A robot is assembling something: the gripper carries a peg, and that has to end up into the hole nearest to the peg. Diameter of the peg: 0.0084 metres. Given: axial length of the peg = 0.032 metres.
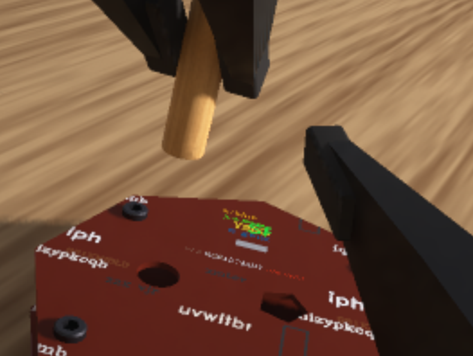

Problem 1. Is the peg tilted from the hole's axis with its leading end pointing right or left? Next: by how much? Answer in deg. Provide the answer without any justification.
2° left
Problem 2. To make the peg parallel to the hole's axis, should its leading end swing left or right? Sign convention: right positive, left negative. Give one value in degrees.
2
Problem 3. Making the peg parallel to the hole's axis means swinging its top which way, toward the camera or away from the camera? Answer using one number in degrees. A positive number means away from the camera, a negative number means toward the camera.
1
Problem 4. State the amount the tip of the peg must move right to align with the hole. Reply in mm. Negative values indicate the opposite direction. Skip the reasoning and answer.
-0.5
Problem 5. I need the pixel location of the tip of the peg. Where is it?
(182, 149)
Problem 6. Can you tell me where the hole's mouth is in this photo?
(158, 274)
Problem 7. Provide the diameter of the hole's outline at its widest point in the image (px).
43
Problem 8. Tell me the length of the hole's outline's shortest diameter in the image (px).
25
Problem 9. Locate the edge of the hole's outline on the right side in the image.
(179, 277)
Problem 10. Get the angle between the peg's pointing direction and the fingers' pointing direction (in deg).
46
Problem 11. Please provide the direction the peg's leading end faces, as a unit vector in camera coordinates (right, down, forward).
[-0.20, 0.84, 0.50]
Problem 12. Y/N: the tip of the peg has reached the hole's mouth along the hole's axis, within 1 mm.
no
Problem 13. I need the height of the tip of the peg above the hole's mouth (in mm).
29.6
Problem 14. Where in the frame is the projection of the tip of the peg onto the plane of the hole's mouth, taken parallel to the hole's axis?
(160, 272)
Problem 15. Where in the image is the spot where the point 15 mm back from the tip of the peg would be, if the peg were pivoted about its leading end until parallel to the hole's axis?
(195, 76)
